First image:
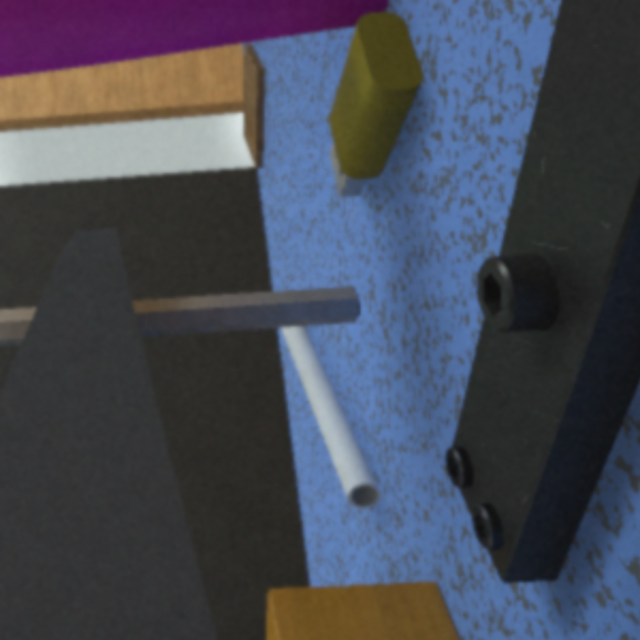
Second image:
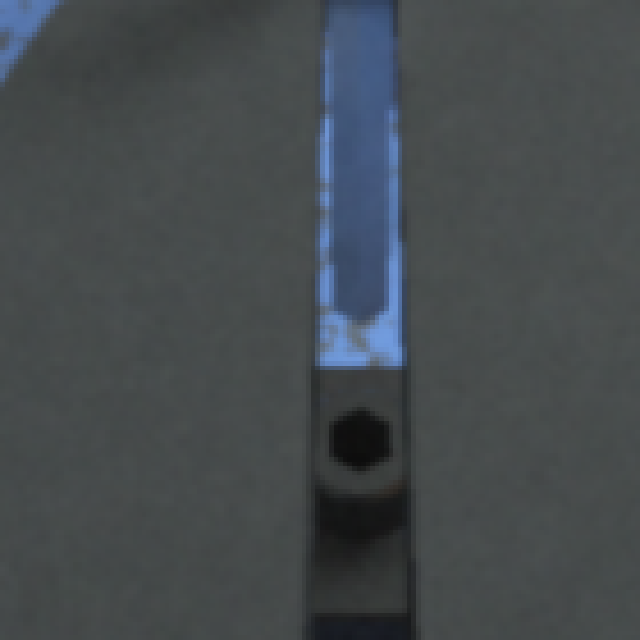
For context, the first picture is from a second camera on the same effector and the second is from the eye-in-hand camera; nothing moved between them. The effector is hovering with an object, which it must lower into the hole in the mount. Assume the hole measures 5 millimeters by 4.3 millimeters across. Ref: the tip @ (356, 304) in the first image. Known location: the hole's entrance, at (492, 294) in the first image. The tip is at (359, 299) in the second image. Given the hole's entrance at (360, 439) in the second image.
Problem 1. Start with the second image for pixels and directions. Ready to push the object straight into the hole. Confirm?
Yes. It's lined up and straight, so guide it straight in.
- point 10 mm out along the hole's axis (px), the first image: (401, 300)
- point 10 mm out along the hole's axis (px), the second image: (360, 348)
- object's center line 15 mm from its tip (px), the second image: (359, 134)
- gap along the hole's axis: 15.1 mm
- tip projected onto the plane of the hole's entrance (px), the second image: (360, 441)
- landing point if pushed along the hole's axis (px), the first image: (492, 295)
